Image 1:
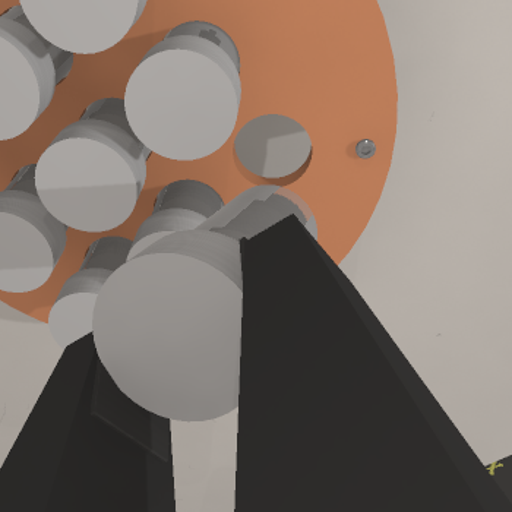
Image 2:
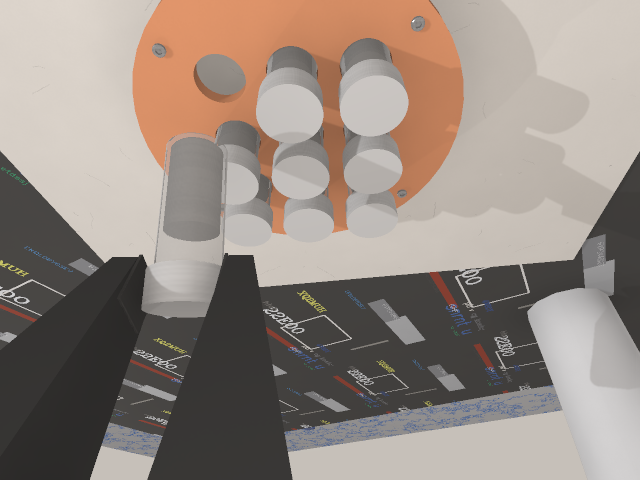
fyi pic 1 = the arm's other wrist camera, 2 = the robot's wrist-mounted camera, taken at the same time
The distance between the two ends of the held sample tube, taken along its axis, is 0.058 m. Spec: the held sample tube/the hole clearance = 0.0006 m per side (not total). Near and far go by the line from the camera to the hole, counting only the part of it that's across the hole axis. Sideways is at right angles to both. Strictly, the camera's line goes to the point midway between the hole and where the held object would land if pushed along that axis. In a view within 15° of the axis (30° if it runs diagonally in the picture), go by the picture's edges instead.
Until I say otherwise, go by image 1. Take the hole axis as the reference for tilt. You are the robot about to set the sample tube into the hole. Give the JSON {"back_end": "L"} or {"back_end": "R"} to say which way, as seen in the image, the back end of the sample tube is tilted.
{"back_end": "L"}
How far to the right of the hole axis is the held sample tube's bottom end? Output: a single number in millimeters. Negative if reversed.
0.6
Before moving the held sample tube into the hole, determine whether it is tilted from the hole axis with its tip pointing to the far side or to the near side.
far side
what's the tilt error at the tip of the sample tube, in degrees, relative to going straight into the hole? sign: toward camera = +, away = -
-14°
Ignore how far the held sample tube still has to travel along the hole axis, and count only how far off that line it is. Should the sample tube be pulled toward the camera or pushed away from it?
pushed
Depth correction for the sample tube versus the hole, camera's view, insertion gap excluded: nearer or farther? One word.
farther
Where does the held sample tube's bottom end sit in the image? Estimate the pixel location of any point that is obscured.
(270, 231)
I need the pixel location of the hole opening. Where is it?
(272, 152)
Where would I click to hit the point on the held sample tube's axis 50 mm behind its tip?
(194, 317)
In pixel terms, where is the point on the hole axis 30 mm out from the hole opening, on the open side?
(269, 202)
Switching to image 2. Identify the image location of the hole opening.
(220, 79)
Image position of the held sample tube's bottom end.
(197, 148)
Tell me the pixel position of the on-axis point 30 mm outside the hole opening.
(208, 119)
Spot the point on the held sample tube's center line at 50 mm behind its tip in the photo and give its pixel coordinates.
(188, 283)
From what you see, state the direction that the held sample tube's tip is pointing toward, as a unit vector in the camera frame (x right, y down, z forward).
[-0.05, -0.93, 0.36]
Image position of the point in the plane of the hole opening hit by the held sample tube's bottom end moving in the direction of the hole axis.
(217, 81)
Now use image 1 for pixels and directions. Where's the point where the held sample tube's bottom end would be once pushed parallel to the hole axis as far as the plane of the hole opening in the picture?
(274, 146)
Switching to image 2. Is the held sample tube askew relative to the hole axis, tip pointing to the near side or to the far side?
near side
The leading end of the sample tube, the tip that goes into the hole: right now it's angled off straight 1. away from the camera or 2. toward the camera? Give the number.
2
